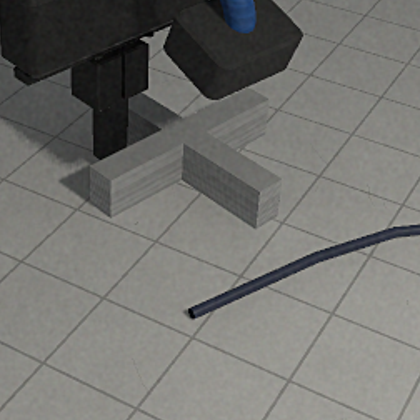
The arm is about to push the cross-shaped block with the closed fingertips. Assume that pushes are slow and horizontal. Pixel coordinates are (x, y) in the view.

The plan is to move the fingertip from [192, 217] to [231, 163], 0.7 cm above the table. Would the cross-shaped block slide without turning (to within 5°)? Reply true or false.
false
